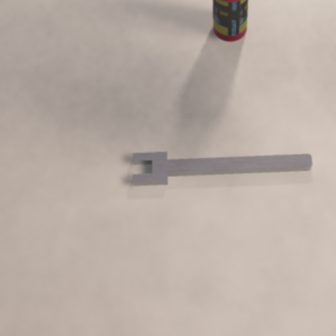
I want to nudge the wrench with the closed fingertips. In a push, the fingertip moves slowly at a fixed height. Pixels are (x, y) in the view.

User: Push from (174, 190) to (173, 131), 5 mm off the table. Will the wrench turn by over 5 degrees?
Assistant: Yes
